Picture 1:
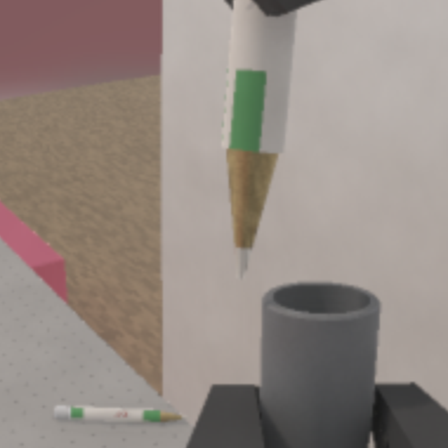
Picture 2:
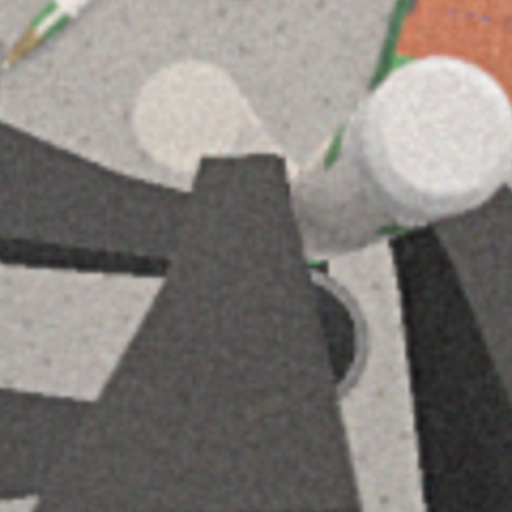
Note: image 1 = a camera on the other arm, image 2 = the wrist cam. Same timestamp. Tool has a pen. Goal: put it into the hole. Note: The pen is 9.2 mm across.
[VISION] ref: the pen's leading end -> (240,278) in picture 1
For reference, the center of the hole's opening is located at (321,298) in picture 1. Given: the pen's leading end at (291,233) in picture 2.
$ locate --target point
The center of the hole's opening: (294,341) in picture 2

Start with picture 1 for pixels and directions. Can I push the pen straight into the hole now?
Not yet. Tilt the pen's rear end 5° left and 3° closer to the camera, pivoting on its leading end. Shift the pen 12.4 mm right and 3.2 mm farther from the camera. Then push it straight in.
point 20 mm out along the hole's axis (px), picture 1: (326,169)
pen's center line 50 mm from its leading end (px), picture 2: (348,196)
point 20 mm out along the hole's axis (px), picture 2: (305,327)
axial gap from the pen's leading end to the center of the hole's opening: 3.7 mm
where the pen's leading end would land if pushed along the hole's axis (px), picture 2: (290,238)
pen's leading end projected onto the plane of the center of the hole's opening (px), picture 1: (240,302)
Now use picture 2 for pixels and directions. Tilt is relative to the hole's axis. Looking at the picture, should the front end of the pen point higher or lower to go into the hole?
lower
